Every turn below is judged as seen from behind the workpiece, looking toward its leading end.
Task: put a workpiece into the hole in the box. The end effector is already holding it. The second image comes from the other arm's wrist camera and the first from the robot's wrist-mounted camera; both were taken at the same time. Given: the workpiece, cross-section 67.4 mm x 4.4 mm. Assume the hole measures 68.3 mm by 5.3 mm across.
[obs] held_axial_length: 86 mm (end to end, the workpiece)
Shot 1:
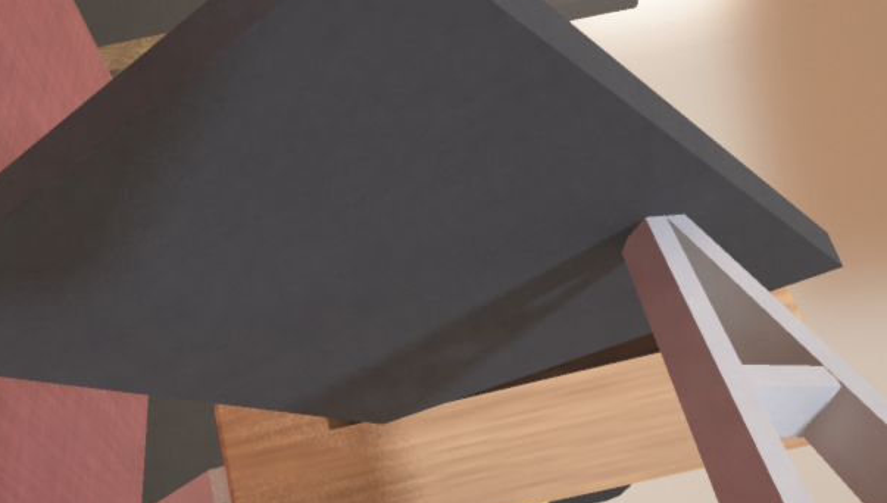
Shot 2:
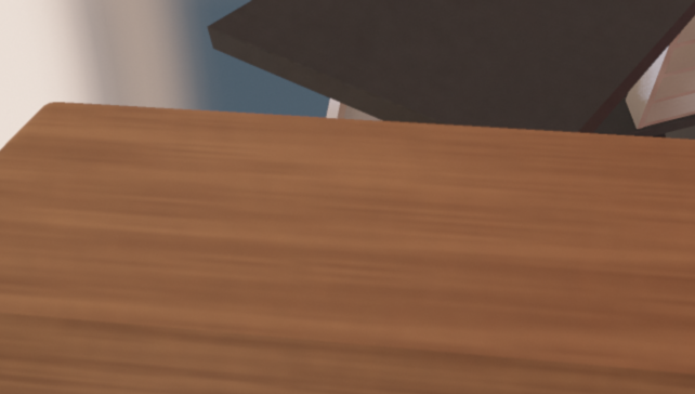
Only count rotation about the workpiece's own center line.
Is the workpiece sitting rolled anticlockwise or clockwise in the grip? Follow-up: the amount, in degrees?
Anticlockwise, 12 degrees
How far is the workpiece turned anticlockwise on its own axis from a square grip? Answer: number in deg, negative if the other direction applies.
+12
